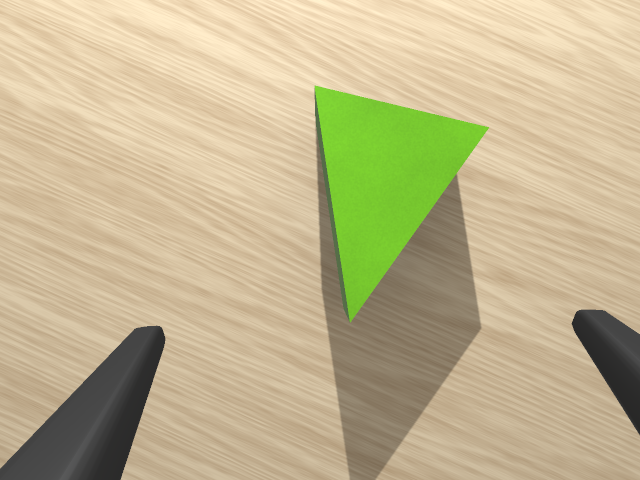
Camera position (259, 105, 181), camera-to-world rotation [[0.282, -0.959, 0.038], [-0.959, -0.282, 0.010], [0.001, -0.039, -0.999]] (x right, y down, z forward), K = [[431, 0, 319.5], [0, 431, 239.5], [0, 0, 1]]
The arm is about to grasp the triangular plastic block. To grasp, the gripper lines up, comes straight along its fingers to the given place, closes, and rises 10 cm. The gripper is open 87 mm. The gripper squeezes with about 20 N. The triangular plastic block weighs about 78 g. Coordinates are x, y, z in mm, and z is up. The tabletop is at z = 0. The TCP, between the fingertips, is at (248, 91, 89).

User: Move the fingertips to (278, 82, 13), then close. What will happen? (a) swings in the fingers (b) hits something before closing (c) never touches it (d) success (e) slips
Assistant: d

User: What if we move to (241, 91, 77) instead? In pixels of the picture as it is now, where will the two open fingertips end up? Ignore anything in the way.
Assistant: (174, 351) and (535, 338)

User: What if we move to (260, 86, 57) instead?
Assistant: (235, 276) and (535, 265)

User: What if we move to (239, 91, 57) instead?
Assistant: (196, 342) and (499, 330)

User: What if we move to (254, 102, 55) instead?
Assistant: (176, 282) and (472, 271)

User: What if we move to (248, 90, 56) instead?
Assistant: (210, 314) and (510, 303)

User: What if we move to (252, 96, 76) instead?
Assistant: (172, 299) and (527, 286)

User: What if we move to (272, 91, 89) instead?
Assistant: (198, 222) and (603, 207)
